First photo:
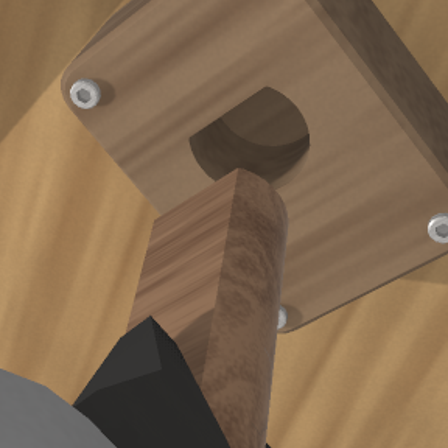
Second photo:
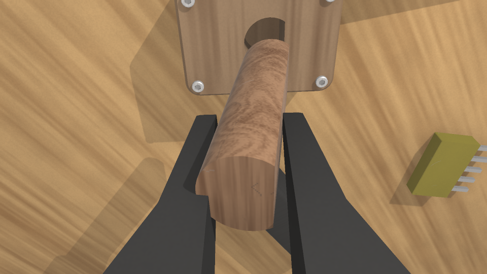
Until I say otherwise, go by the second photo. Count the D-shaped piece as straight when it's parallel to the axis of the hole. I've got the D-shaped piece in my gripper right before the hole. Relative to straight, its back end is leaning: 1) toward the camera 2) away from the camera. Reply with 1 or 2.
1

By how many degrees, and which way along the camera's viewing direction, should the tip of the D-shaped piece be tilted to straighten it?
3° toward the camera

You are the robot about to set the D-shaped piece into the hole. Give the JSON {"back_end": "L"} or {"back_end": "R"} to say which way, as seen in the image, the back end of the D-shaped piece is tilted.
{"back_end": "L"}

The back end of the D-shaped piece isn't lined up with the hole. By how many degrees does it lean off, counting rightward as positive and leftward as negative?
-10°

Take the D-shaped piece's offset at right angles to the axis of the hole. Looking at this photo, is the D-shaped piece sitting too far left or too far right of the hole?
It's sitting too far left.

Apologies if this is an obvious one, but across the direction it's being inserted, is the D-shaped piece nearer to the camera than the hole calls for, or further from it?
nearer

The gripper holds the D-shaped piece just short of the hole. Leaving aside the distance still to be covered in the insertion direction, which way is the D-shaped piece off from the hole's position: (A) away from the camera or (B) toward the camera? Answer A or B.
B
